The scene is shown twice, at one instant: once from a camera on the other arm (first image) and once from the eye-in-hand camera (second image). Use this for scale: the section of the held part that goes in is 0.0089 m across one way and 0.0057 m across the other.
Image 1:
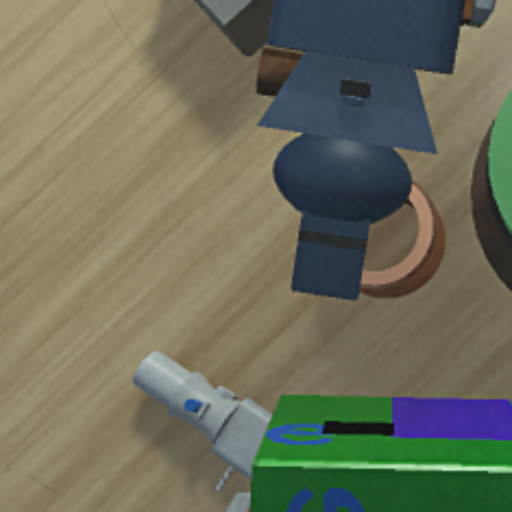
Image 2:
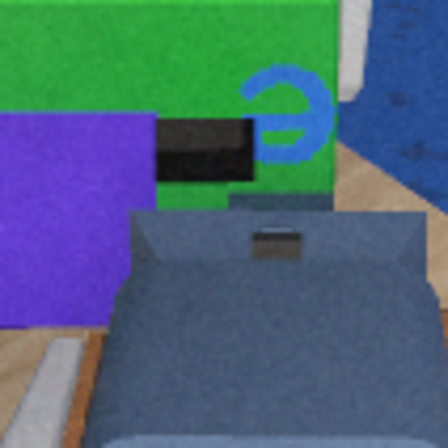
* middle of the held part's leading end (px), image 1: (325, 292)
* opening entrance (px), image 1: (358, 428)
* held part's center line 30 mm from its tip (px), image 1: (359, 67)
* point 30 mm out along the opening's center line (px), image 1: (362, 206)
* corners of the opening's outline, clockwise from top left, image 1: (324, 421), (394, 422), (393, 435), (321, 434)
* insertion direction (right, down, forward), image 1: [-0.02, 0.99, 0.13]
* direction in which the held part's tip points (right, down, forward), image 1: [-0.16, 0.98, 0.14]
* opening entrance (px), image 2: (205, 150)
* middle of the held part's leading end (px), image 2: (280, 223)
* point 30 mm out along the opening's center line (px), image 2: (239, 265)
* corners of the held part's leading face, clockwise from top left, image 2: (231, 192), (330, 193), (330, 253), (231, 252)
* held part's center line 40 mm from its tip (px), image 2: (275, 415)
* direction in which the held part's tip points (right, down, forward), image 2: [0.01, -0.18, 0.98]
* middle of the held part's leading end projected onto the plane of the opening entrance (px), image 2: (256, 156)
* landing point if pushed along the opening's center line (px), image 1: (323, 426)

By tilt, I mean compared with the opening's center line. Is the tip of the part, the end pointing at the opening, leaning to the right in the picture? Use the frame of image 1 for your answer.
No

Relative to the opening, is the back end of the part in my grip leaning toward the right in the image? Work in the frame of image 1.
Yes

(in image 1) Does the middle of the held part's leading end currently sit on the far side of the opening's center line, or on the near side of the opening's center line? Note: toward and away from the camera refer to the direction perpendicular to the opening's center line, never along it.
far side

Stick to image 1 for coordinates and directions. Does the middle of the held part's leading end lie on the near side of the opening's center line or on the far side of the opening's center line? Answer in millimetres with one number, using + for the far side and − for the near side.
1
